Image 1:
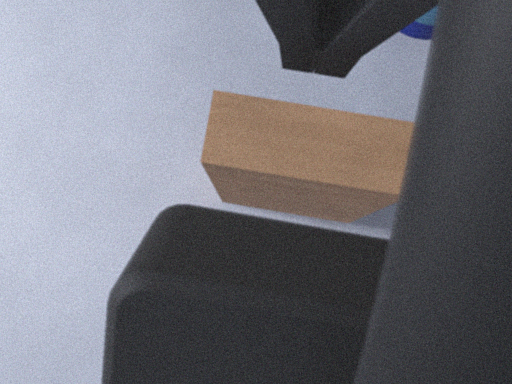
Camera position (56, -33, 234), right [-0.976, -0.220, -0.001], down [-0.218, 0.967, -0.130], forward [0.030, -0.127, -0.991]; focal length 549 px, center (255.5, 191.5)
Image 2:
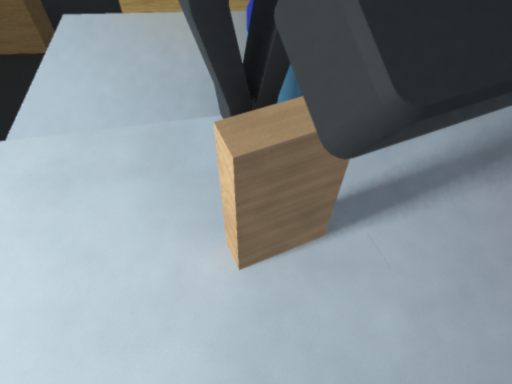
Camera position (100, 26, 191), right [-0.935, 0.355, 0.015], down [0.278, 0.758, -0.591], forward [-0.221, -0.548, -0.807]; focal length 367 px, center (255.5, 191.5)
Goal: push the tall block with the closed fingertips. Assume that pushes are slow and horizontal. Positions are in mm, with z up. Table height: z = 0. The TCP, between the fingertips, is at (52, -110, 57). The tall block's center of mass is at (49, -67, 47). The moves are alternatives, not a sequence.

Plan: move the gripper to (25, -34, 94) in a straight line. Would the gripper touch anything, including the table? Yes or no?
Yes

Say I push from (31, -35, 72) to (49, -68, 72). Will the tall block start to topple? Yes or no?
Yes
